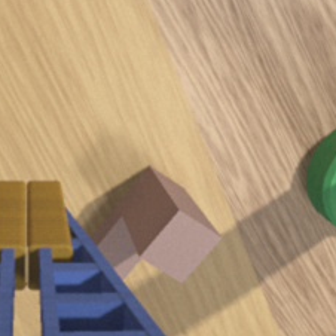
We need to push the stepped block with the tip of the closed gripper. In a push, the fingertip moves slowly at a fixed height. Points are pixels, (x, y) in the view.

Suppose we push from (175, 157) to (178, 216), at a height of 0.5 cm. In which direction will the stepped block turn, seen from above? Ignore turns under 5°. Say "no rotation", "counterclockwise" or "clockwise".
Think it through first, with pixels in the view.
In the view, it goes mostly down.
The center of mass is at (152, 225). Projected to the push's height, it's at (143, 209).
The push's line passes right of the center of mass.
Pushing down, right of the center of mass, turns it clockwise.
Answer: clockwise
